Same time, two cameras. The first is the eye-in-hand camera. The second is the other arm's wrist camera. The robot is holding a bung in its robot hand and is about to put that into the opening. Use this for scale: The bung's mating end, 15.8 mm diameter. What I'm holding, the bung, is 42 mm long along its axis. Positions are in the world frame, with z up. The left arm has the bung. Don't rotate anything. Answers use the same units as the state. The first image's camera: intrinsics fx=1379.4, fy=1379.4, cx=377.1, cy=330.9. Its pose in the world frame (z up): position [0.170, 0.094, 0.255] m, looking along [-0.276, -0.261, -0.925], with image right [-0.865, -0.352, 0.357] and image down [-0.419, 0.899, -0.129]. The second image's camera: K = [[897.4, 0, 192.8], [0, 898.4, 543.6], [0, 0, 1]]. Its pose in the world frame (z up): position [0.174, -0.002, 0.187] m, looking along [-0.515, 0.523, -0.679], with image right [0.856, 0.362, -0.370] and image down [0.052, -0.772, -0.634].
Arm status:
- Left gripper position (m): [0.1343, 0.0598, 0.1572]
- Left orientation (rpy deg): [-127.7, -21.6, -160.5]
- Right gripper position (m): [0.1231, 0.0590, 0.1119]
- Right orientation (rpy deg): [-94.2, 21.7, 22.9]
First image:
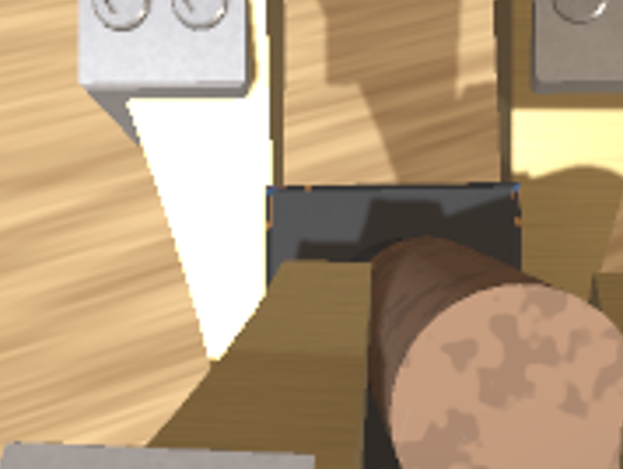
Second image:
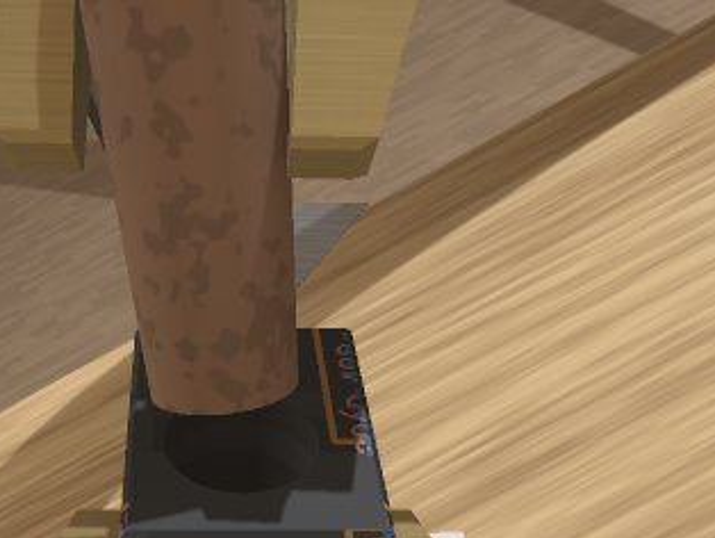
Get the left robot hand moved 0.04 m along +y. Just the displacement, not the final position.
[0.0000, 0.0400, 0.0000]

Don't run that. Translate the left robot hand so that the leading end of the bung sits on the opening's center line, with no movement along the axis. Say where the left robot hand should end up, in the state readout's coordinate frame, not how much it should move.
[0.1360, 0.0601, 0.1565]
